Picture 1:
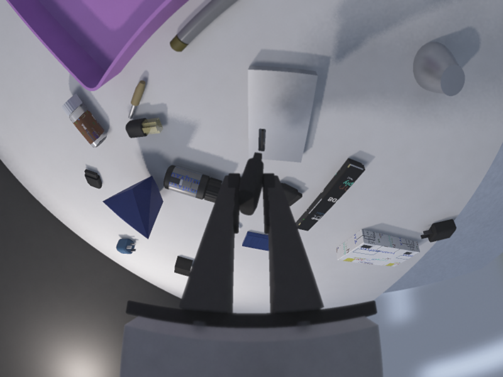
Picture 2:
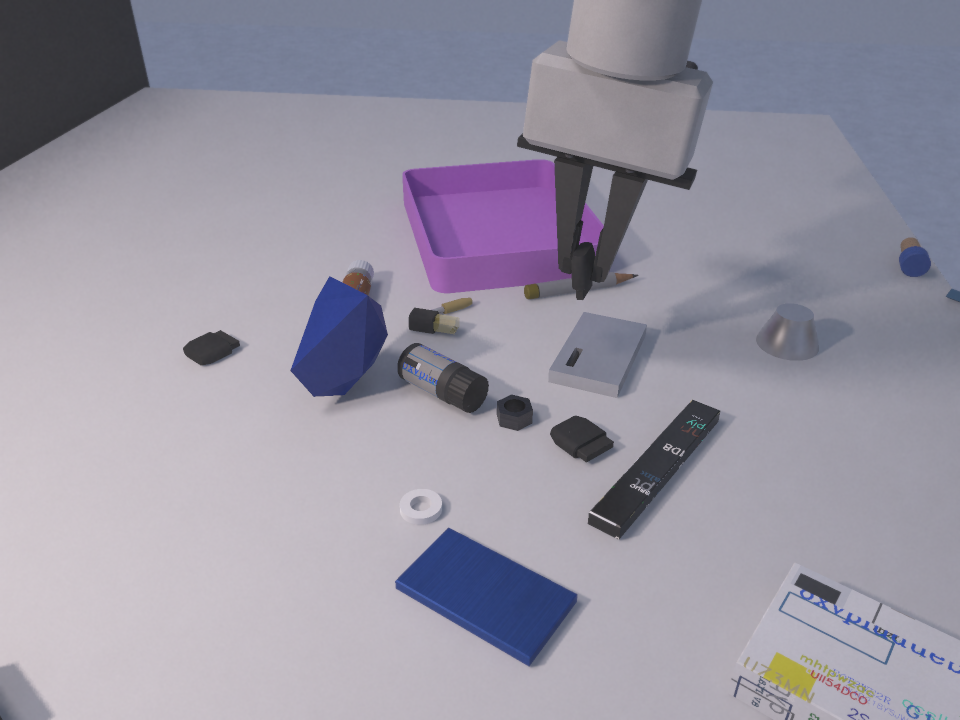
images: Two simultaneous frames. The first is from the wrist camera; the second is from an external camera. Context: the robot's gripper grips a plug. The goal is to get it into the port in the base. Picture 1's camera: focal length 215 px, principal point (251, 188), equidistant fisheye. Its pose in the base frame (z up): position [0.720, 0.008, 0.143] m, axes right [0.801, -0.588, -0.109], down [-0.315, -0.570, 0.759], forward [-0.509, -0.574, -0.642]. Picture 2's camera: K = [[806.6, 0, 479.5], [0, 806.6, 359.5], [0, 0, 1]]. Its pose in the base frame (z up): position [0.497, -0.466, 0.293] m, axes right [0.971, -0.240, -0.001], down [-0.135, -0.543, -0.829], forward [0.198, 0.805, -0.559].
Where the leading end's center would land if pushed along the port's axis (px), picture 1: (262, 128)
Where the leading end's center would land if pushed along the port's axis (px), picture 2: (580, 348)
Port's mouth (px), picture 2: (574, 357)

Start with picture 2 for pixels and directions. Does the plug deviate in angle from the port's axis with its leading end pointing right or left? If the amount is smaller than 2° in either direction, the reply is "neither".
Right

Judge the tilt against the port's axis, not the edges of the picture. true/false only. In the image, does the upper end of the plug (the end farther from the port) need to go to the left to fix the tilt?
false

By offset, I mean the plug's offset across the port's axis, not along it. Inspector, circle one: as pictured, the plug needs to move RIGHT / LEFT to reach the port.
Left

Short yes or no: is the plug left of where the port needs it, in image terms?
No
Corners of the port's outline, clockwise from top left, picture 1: (258, 128), (265, 128), (264, 151), (258, 151)
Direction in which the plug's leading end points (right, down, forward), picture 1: [0.23, -0.74, 0.64]

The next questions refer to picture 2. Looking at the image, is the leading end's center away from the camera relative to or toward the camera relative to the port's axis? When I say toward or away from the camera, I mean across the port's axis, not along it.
Away

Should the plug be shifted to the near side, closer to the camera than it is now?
Yes
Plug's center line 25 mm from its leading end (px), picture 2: (582, 255)
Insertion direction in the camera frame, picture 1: [0.11, -0.76, 0.64]
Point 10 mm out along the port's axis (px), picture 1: (260, 148)
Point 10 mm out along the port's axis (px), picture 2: (575, 343)

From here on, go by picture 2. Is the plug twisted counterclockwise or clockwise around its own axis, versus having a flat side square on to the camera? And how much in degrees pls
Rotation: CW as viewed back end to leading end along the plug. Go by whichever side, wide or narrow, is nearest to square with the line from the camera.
Clockwise, 17°
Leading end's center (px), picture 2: (584, 292)
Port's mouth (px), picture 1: (261, 140)
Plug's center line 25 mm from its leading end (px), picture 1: (248, 197)
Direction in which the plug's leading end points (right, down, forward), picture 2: [0.11, 0.85, 0.51]
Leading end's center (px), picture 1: (258, 165)
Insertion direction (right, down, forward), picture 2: [0.00, 0.83, 0.56]
